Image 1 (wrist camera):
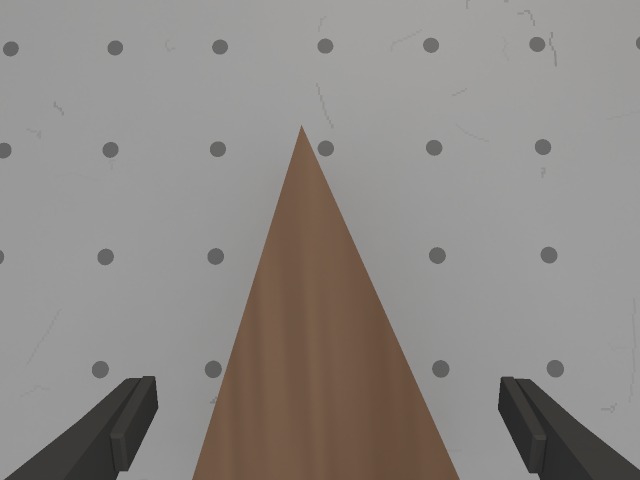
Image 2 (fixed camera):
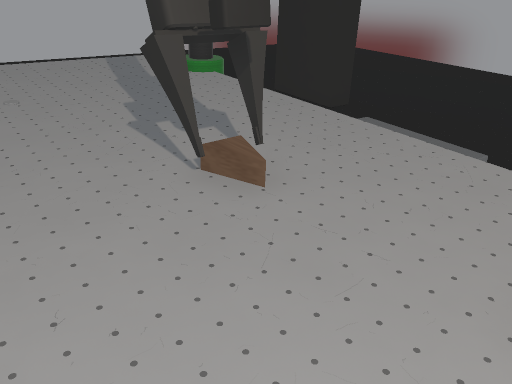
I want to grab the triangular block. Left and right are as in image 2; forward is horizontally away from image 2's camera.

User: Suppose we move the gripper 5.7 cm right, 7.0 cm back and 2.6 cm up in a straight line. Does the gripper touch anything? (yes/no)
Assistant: no
